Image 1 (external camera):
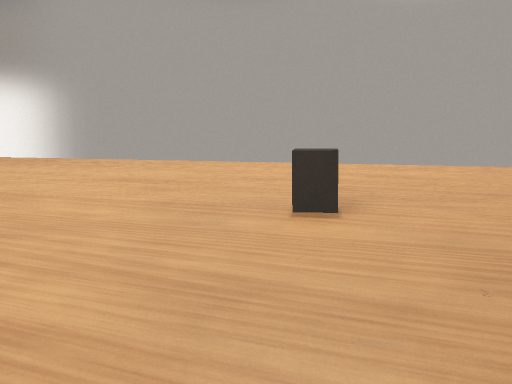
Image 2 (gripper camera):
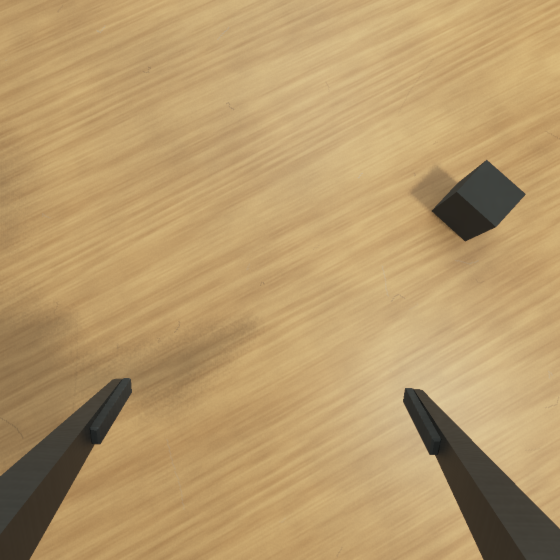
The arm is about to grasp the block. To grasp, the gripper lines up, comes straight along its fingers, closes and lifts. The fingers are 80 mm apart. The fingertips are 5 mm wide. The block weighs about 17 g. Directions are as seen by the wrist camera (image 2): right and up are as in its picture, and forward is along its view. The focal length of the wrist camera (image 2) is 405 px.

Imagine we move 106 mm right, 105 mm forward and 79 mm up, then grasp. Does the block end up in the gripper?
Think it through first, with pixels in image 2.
Open fingertips: [393, 191] and [536, 198]
Their height above the table: 9 mm
Way in: clear.
The fingers overlap it by 27 mm from their tips.
Width at the pads: 34 mm
Once gripped, the pads press on it head-on.
Weight: about 17 g
Center of mass: [475, 203]
The pads can hold that.
Answer: Yes.

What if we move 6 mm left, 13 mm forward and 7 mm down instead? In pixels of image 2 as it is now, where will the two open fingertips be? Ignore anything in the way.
[129, 395] and [374, 403]

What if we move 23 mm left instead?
[52, 384] and [324, 394]

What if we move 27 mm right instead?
[222, 384] and [493, 394]

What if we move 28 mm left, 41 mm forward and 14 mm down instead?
[98, 393] and [300, 400]

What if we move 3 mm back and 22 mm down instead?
[128, 463] and [406, 472]

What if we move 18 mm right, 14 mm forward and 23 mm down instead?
[203, 444] and [445, 452]

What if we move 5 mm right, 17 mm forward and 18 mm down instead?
[165, 425] and [403, 432]

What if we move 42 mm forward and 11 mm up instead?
[170, 329] and [371, 336]
